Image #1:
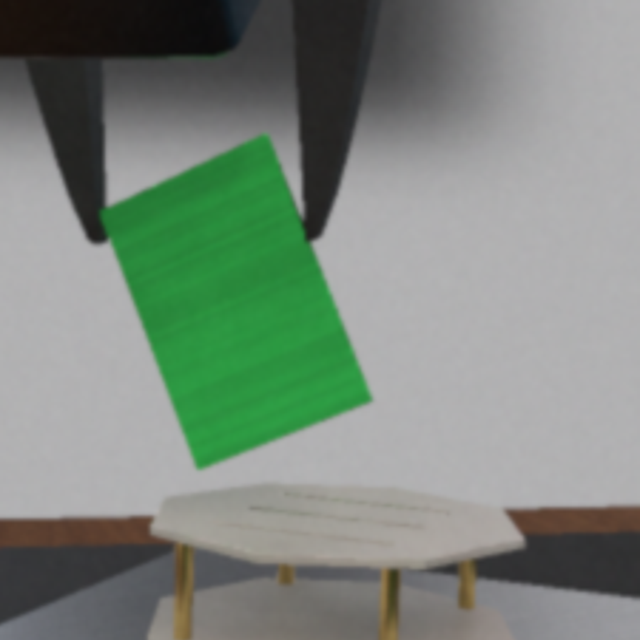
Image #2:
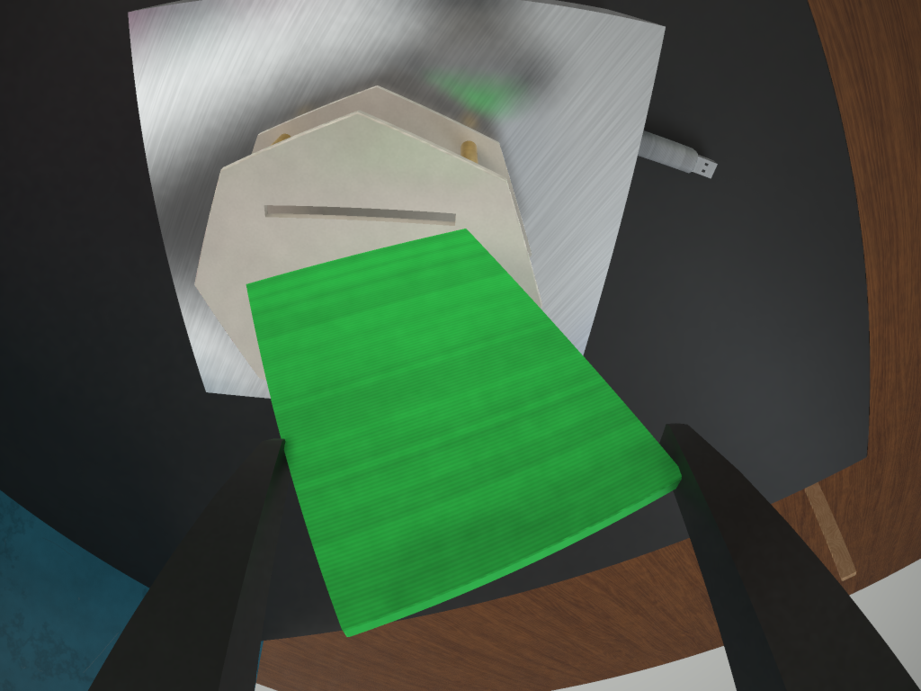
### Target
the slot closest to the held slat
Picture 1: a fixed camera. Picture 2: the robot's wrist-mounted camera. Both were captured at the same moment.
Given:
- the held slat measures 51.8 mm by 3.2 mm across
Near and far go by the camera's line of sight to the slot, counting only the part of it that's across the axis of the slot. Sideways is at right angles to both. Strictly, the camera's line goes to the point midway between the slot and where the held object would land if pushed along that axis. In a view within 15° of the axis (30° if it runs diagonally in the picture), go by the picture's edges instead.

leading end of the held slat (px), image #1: [284, 436]
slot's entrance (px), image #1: [300, 533]
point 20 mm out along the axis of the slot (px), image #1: [303, 458]
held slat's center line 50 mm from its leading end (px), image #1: [216, 262]
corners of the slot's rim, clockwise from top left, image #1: [208, 523], [214, 521], [397, 543], [392, 546]
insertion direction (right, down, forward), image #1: [-0.03, 1.00, 0.08]
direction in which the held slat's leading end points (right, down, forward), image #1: [0.36, 0.93, -0.10]
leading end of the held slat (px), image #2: [360, 259]
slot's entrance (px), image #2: [357, 214]
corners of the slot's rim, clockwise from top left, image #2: [263, 205], [456, 213], [455, 226], [265, 217]
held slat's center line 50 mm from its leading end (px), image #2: [452, 419]
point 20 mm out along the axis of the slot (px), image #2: [343, 251]
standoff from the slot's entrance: 25.6 mm
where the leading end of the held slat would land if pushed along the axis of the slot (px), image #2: [376, 209]
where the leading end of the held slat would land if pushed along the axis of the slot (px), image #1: [281, 532]

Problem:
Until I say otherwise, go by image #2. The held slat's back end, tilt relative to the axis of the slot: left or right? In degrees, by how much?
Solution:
right, 24 degrees

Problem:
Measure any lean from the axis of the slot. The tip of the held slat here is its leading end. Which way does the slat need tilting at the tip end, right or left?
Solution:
Right

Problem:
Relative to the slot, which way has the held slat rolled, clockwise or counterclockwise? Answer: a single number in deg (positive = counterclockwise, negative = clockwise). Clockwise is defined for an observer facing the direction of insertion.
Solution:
5

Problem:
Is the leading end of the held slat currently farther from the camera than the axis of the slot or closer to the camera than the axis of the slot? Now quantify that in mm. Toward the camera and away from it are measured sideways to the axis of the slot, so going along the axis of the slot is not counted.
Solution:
closer, 3.0 mm

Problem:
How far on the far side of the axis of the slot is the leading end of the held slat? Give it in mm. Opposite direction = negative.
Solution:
-3.0
